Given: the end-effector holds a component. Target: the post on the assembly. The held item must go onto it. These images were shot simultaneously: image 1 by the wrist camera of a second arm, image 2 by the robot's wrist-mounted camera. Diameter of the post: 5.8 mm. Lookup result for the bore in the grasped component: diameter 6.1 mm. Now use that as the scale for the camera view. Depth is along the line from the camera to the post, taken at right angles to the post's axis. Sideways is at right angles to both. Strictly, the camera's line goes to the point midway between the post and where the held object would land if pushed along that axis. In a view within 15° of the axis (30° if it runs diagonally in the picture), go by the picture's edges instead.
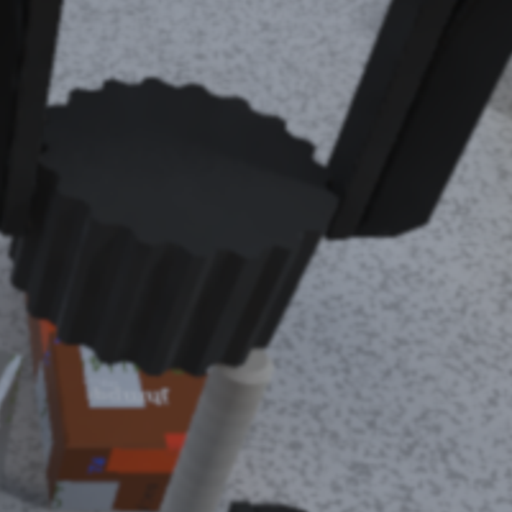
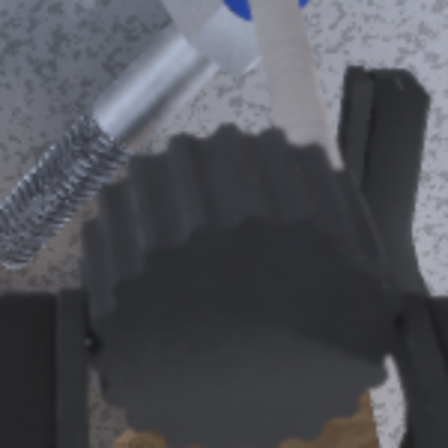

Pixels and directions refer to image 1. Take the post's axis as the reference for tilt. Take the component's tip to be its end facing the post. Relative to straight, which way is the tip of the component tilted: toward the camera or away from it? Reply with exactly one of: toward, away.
toward
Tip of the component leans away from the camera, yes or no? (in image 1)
No
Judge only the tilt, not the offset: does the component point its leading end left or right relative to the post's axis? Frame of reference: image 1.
Left
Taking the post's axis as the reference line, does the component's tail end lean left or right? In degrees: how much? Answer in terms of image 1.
Right, 3°
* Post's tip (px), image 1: (246, 357)
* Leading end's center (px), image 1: (143, 279)
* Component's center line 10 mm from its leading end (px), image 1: (174, 192)
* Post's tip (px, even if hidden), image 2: (329, 237)
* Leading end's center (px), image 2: (223, 247)
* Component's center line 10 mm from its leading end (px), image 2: (241, 317)
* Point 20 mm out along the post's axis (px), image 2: (363, 377)
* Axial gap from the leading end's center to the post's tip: 7 mm
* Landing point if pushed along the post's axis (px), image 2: (217, 204)
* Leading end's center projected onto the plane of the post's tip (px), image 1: (130, 330)
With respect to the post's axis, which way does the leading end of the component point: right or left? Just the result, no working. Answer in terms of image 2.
Left
